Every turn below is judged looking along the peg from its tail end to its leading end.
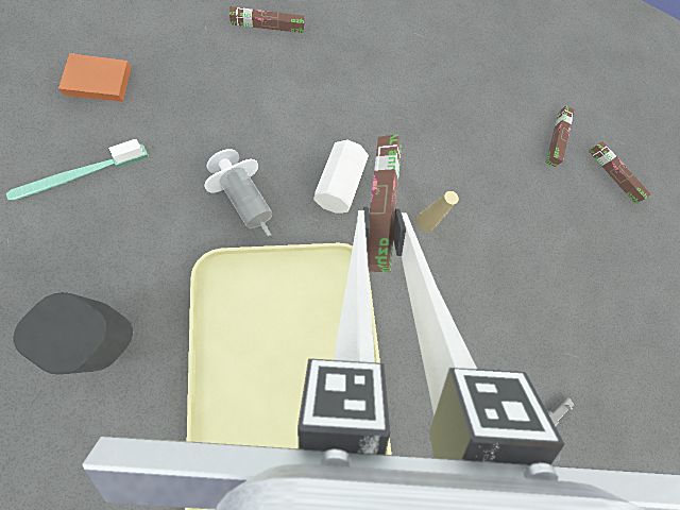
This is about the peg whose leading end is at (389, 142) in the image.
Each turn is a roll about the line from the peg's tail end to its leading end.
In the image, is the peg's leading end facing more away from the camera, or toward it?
away
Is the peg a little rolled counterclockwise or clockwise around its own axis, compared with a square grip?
counterclockwise
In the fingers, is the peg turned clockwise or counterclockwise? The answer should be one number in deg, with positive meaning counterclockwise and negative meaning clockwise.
19
